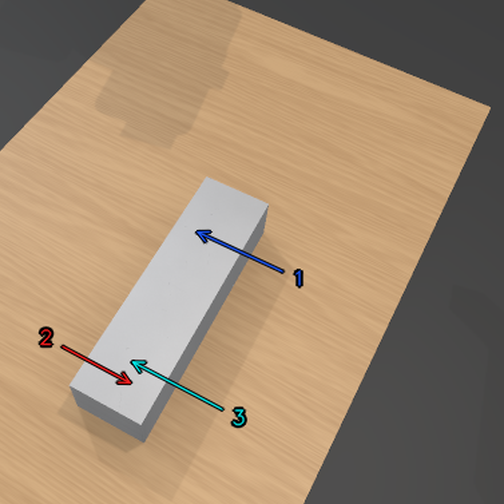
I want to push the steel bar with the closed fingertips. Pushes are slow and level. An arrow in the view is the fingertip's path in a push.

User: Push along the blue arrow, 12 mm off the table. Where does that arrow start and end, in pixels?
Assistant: From (282, 271) to (197, 232)

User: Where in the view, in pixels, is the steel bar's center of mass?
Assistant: (177, 300)

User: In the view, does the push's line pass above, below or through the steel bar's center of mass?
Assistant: Above it

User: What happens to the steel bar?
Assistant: It slides, and turns counterclockwise by about 25° (seen from above).
